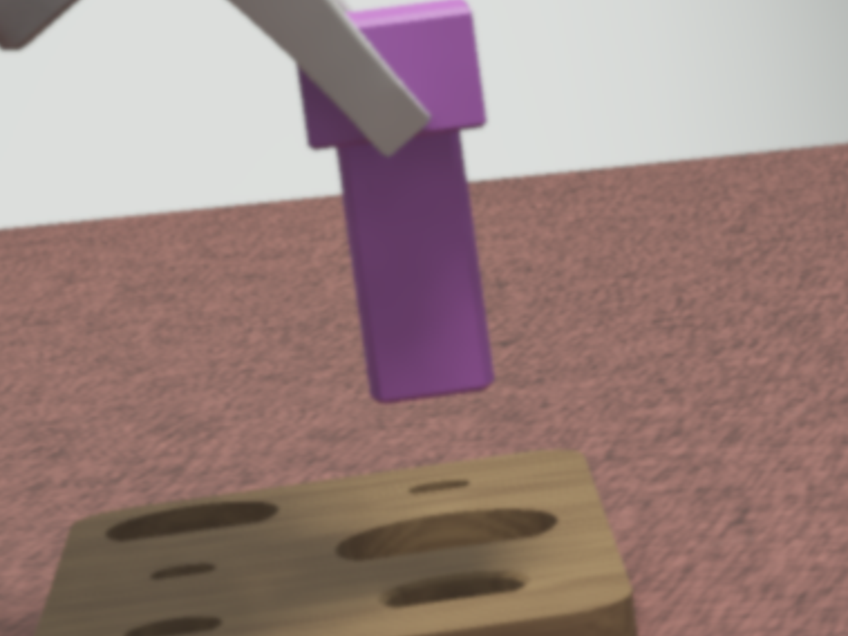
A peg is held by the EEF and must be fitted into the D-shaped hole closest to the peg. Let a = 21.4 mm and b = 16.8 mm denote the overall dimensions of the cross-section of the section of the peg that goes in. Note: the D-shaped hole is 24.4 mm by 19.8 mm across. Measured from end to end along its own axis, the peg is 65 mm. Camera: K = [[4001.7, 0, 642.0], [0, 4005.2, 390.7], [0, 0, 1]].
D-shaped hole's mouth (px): [454, 589]
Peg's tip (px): [433, 393]
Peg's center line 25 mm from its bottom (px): [413, 248]
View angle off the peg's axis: 81°
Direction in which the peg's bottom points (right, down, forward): [0.13, 0.98, 0.16]
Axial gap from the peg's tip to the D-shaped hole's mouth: 34.2 mm
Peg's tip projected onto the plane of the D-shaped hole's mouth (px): [460, 588]
